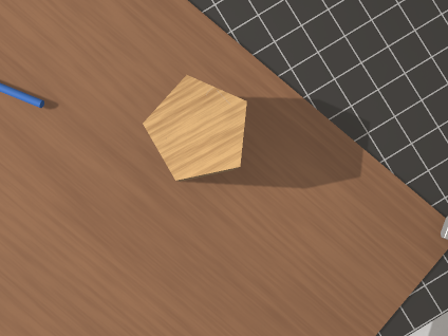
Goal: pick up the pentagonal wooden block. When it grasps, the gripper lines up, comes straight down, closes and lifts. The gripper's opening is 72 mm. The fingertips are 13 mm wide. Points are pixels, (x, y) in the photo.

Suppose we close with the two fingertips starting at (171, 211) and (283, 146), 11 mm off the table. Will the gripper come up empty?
Yes.
